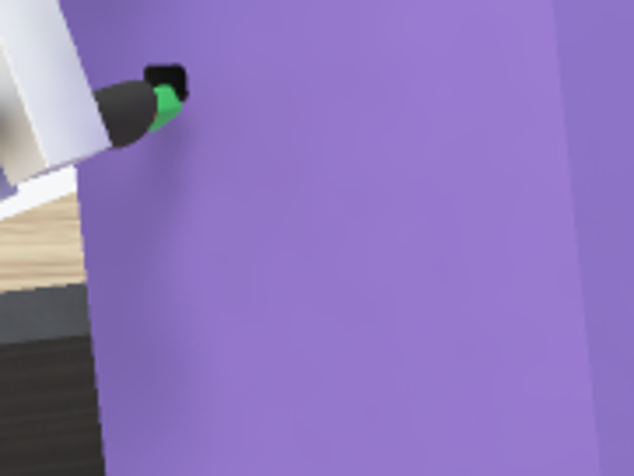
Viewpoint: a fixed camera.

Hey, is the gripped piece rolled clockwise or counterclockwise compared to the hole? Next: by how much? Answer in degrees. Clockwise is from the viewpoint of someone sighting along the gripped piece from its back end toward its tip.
30° counterclockwise
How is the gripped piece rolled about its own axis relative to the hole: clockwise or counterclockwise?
Counterclockwise
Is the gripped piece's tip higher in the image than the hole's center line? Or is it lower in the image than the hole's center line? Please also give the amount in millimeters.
2 mm lower
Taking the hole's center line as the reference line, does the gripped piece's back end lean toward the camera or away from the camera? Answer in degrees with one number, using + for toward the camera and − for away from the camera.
2
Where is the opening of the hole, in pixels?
[165, 84]
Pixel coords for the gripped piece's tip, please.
[161, 107]
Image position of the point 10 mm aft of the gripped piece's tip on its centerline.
[105, 117]
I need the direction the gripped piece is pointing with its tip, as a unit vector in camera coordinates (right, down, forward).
[0.47, 0.02, 0.88]
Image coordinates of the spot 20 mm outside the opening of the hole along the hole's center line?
[48, 116]
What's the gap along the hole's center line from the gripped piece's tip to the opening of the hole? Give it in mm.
3 mm
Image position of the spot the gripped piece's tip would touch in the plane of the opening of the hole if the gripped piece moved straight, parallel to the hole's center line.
[179, 102]
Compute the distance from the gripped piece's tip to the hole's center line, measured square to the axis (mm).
2
